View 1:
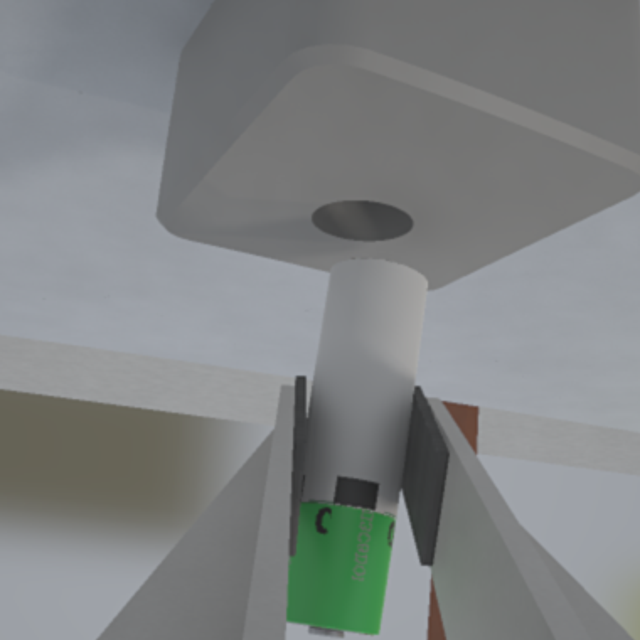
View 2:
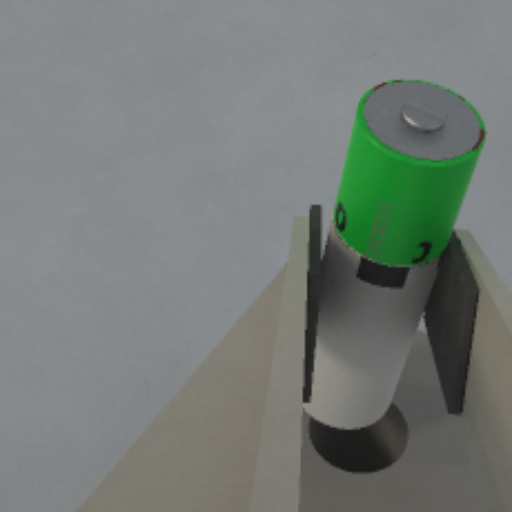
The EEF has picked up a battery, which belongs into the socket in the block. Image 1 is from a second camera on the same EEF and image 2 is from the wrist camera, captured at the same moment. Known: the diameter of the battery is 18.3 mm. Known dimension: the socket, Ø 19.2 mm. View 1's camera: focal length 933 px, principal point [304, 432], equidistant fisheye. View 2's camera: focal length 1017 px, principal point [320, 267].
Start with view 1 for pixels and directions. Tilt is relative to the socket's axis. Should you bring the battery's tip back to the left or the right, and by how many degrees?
The left, 4°
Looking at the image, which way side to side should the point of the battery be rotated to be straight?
Left
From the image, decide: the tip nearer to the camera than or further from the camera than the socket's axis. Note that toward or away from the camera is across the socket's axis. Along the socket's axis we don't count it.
further
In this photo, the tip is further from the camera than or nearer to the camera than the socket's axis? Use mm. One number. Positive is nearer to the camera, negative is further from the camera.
-2.5
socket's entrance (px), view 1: [362, 221]
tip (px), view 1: [379, 276]
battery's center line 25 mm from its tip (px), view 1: [360, 405]
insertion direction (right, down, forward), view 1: [0.08, -0.98, 0.18]
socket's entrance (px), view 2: [358, 429]
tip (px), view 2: [343, 388]
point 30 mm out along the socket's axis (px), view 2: [376, 329]
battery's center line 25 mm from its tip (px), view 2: [368, 302]
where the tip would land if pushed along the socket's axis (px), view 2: [338, 418]
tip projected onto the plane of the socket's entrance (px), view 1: [381, 228]
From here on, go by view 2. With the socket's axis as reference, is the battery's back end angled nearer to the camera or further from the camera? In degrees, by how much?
0°
